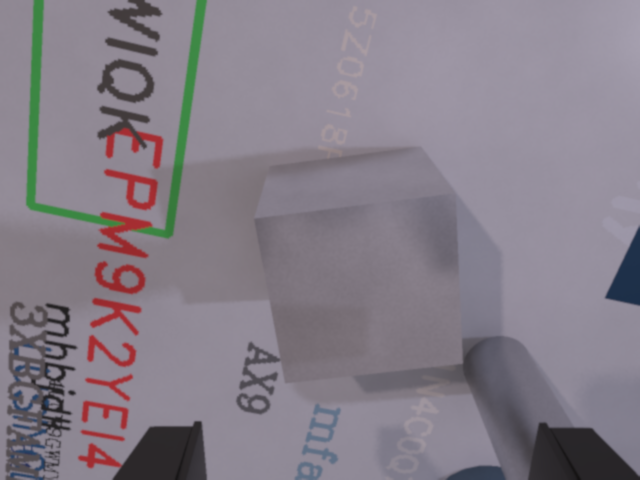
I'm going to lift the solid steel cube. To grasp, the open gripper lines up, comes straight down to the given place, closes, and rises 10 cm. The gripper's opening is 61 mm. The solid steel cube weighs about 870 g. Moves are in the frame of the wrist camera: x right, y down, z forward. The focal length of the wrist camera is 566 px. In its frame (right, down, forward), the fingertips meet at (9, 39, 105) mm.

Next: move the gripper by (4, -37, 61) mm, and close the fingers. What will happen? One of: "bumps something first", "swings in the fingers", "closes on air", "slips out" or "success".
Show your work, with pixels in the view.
Open fingertips: (262, 247) and (469, 248)
Their height above the table: 22 mm
Way in: clear.
The fingers overlap it by 26 mm from their tips.
Width at the pads: 49 mm
Once gripped, the pads press on it about 5° from head-on.
Weight: about 870 g
Center of mass: (357, 256), 2 mm horizontally from the middle of where it's gripped
The pads can hold that.
Answer: success
